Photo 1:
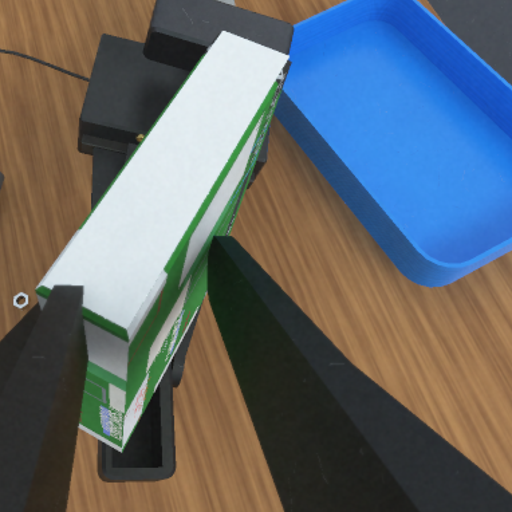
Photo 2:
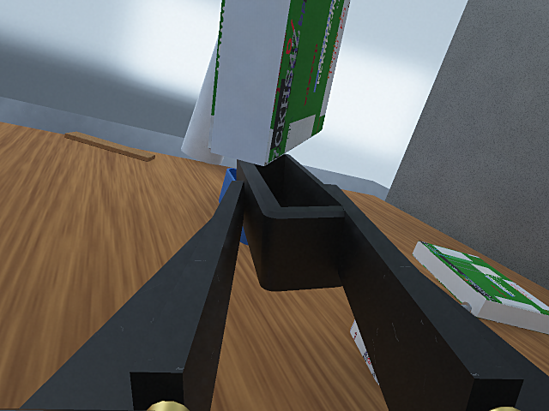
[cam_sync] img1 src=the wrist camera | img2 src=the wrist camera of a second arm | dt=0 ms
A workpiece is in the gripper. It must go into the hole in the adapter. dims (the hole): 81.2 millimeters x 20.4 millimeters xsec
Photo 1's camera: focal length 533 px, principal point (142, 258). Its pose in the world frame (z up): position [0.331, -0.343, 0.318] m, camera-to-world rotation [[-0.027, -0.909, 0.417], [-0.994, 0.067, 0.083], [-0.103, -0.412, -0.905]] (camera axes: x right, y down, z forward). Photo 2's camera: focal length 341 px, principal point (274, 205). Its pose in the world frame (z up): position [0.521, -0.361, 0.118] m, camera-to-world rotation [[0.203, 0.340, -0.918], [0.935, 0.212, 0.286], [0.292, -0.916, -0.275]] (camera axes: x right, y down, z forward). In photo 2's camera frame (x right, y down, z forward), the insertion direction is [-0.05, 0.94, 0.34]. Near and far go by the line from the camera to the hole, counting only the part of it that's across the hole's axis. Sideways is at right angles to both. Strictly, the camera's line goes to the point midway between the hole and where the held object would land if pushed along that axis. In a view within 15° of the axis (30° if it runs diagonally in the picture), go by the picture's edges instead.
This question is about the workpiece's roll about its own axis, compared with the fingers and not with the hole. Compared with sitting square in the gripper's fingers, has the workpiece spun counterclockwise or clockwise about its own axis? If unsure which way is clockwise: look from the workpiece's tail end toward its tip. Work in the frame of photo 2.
clockwise

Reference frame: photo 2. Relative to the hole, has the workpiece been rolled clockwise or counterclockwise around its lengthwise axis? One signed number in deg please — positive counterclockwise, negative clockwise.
-30.0

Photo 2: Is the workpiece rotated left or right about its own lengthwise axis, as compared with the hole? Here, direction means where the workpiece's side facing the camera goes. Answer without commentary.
left

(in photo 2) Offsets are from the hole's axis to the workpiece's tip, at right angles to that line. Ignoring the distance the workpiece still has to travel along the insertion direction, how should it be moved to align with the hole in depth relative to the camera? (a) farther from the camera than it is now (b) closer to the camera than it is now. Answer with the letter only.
a

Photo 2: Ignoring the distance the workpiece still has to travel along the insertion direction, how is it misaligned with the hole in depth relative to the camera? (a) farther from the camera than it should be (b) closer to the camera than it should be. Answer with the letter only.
b

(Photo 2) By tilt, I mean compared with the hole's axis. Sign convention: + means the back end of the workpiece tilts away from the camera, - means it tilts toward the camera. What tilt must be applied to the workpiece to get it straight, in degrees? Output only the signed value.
+2.7

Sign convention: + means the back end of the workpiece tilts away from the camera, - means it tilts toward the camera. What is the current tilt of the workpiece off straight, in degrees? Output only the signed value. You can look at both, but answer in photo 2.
-2.7

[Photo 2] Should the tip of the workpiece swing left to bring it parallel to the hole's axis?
no

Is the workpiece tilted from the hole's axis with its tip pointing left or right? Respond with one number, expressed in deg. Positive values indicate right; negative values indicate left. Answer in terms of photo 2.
-6.6
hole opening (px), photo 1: (135, 366)
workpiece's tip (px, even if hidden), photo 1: (149, 350)
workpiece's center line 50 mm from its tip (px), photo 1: (158, 300)
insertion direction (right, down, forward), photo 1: [-0.15, 0.42, 0.90]
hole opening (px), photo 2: (283, 173)
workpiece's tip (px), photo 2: (278, 139)
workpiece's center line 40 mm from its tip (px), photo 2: (297, 29)
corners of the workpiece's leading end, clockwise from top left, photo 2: (211, 152), (286, 124), (319, 132), (264, 165)
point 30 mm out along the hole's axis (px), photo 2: (288, 100)
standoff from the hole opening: 14.8 mm
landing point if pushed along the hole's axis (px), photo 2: (276, 175)
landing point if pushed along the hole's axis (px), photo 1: (144, 359)

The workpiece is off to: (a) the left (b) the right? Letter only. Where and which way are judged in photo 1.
b

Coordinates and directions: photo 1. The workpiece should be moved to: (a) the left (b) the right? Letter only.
a
